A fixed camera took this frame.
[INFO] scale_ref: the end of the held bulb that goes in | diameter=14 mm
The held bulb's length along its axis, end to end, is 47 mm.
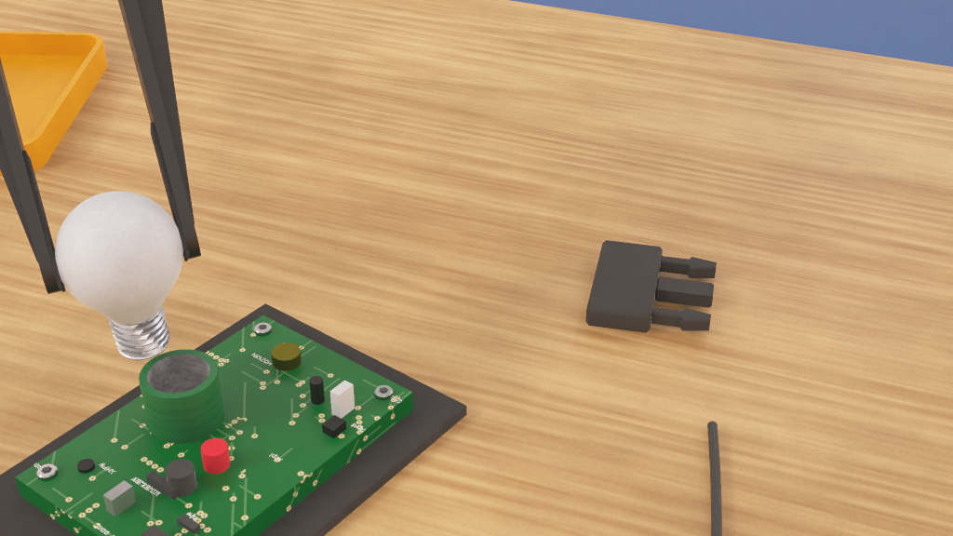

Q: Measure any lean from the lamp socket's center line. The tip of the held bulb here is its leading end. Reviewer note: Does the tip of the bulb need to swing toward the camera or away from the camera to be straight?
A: The tip needs to swing 8° toward the camera.
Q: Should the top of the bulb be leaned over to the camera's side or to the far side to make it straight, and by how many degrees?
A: To the far side, 8 degrees.
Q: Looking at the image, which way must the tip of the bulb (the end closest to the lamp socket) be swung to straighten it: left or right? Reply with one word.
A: left
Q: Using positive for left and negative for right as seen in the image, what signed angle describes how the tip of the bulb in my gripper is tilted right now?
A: -3°
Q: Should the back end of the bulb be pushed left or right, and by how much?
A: Right, 3°
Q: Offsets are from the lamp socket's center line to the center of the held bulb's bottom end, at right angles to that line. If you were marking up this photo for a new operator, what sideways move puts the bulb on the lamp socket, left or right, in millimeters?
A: Right, 7.2 mm
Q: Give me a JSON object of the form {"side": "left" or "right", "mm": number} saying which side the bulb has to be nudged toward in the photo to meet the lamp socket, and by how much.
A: {"side": "right", "mm": 7.2}
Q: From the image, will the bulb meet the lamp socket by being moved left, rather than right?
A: No
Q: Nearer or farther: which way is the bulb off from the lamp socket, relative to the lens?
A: Farther
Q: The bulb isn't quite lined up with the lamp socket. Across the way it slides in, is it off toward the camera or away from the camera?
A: away
